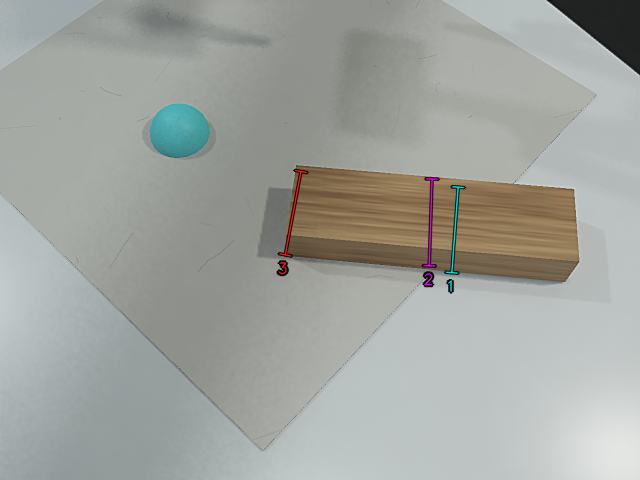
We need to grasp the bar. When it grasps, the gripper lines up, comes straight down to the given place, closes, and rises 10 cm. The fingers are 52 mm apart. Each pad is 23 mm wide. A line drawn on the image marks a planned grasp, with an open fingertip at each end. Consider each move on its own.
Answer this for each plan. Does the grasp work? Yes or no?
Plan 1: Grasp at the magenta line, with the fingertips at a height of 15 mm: Yes
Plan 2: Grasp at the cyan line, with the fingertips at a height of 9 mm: Yes
